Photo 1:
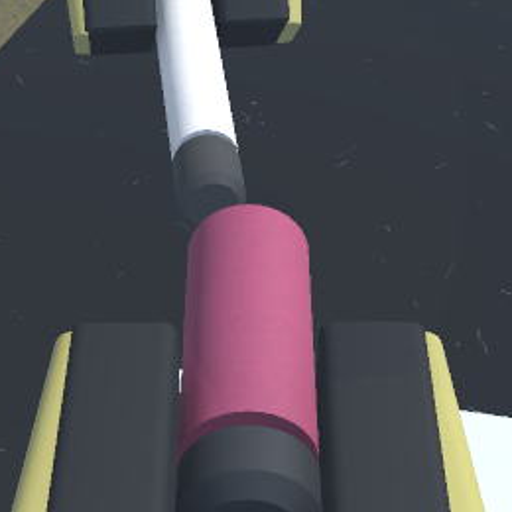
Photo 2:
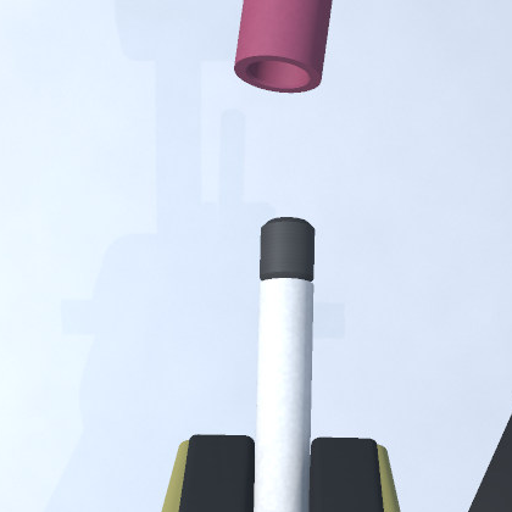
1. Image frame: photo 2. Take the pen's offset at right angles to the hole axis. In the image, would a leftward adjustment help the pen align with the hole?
Yes
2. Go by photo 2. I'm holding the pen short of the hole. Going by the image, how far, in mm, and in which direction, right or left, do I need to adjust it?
4.6 mm, left
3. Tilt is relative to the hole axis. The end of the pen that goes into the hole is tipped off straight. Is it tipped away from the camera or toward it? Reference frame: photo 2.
away
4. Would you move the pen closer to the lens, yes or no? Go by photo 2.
Yes
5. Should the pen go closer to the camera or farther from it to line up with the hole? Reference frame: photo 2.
Closer
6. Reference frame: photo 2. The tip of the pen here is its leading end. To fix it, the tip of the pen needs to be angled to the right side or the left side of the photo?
It needs to be angled to the right side.
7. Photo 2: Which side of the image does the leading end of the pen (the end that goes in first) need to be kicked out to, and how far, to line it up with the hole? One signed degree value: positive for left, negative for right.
-6°
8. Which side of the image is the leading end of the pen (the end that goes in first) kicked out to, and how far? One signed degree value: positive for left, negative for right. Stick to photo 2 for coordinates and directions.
6°
